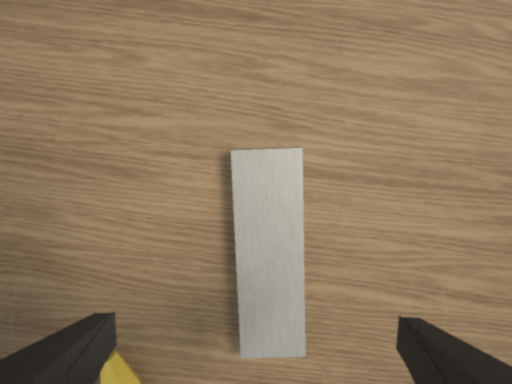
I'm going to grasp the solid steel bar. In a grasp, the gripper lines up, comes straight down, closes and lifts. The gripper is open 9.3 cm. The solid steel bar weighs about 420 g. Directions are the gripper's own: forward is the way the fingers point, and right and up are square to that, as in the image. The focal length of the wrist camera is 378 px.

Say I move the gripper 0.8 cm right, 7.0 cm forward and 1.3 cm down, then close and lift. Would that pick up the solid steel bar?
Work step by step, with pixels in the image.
Open fingertips: [183, 279] and [362, 282]
Their height above the table: 2.5 cm
Way in: clear.
Between the pads: nothing. They close 1.3 cm short of it.
Answer: No.

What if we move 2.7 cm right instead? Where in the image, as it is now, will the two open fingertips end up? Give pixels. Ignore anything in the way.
[197, 329] and [479, 333]

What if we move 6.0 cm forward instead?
[161, 261] and [352, 264]
